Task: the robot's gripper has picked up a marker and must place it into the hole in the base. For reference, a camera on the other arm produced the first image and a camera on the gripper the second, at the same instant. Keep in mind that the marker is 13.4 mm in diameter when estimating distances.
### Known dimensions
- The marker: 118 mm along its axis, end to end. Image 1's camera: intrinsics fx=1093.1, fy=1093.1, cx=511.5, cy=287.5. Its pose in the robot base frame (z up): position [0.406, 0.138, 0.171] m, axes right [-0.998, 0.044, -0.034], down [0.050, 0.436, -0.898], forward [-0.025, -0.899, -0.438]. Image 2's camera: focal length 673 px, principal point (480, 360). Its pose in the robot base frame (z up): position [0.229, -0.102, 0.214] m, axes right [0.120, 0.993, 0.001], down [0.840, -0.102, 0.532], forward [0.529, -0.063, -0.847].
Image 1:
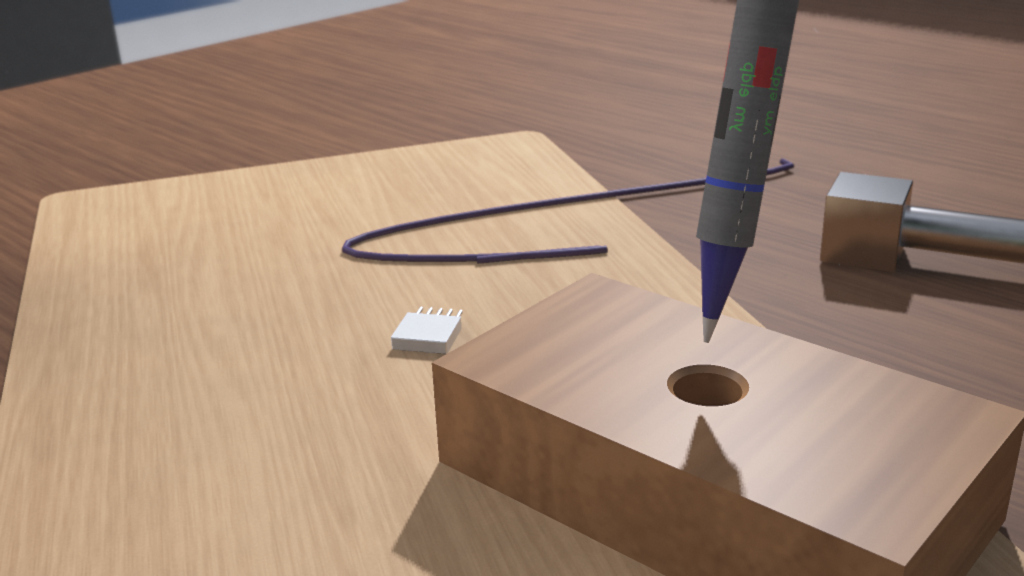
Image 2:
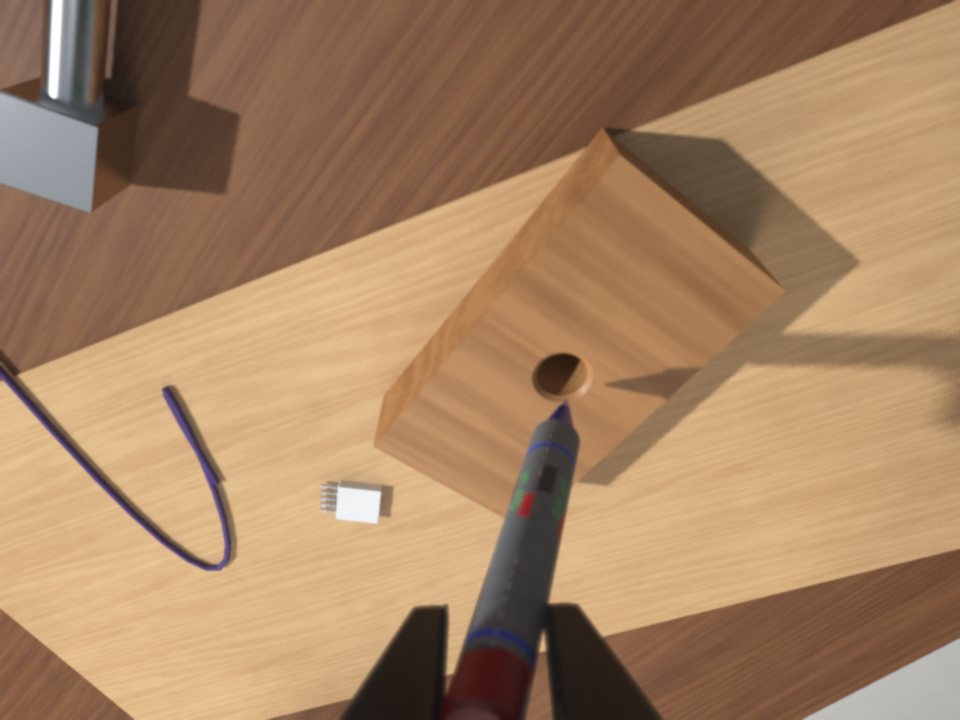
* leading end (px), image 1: (706, 341)
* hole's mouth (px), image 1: (707, 384)
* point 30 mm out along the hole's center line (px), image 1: (713, 273)
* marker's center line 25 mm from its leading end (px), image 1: (724, 240)
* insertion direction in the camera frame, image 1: [0.03, 0.90, 0.44]
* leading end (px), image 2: (566, 401)
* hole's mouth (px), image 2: (562, 377)
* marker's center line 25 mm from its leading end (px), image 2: (555, 440)
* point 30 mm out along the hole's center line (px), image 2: (573, 435)
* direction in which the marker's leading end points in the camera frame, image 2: [0.23, -0.39, 0.89]
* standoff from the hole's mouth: 11.9 mm
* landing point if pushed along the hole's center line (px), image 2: (562, 379)
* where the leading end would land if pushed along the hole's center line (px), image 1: (704, 384)

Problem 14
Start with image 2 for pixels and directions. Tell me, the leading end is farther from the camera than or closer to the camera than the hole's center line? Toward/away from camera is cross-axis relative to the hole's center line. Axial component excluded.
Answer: farther

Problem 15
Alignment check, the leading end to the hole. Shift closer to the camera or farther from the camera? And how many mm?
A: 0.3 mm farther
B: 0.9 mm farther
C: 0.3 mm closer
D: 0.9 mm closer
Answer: D

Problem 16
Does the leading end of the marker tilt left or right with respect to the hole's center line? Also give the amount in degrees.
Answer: 11° right

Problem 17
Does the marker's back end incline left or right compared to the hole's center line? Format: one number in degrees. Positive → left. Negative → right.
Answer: 11

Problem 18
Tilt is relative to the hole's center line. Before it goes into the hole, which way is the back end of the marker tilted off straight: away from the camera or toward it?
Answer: The back end is tilted 11° toward the camera.

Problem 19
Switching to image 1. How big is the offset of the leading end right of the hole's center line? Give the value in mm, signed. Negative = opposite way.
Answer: -0.9

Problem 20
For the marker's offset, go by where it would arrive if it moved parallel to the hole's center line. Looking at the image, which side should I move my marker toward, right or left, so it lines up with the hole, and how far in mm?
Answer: Right, 0.9 mm
